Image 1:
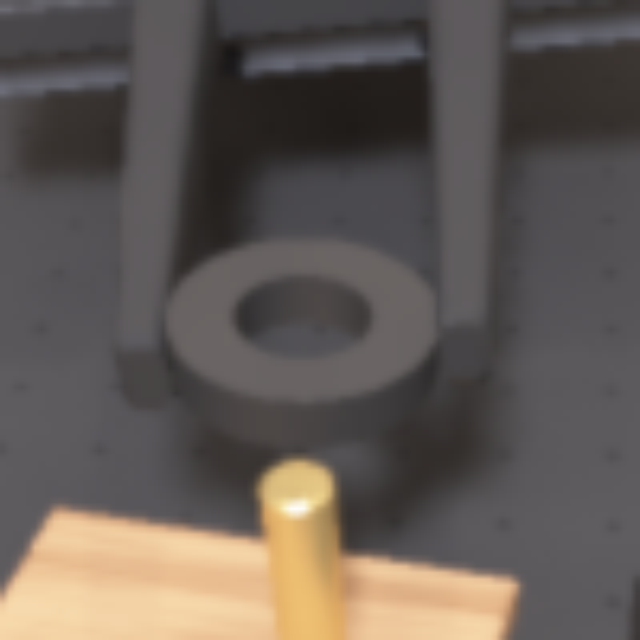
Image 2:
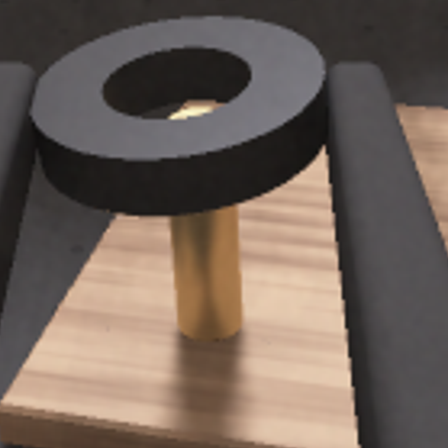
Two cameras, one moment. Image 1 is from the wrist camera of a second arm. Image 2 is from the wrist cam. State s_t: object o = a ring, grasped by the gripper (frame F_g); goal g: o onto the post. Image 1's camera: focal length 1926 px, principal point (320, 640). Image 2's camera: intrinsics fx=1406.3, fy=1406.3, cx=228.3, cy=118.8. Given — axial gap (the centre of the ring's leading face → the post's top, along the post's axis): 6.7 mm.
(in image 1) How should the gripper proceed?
Tilt the ring's back end 4° to the left, pivoting on its leading end. Shift the ring 15 mm nearer to the camera. Then slide it straight on.
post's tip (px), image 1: (296, 482)
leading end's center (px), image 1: (303, 364)
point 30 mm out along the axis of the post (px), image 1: (276, 283)
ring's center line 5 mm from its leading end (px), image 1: (302, 332)
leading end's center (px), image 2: (185, 137)
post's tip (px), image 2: (197, 122)
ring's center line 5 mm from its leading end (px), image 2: (179, 100)
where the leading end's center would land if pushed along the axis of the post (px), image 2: (188, 185)
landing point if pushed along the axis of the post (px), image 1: (307, 405)
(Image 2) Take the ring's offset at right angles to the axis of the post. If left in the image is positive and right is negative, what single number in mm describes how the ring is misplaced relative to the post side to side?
+2 mm
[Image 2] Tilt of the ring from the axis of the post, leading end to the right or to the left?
right
